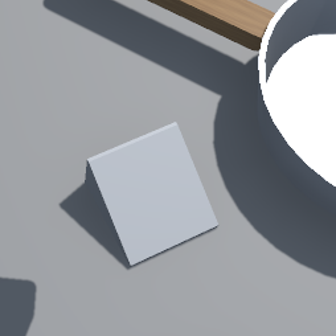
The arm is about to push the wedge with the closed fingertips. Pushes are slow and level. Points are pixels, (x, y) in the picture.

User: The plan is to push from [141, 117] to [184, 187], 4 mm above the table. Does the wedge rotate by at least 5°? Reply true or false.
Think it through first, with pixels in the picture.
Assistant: In the picture, it goes mostly down.
The center of mass is at [145, 185]. Projected to the push's height, it's at [144, 189].
The push's line passes right of the center of mass.
Pushing down, right of the center of mass, turns it clockwise.
Answer: true
